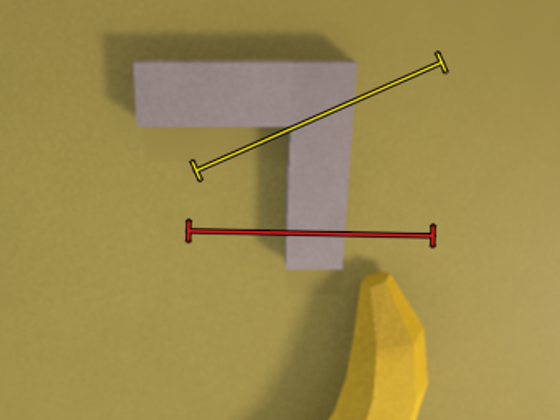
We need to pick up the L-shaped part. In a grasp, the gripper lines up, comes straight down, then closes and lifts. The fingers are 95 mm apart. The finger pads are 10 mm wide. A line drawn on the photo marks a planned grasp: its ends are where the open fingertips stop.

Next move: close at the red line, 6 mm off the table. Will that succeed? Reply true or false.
true
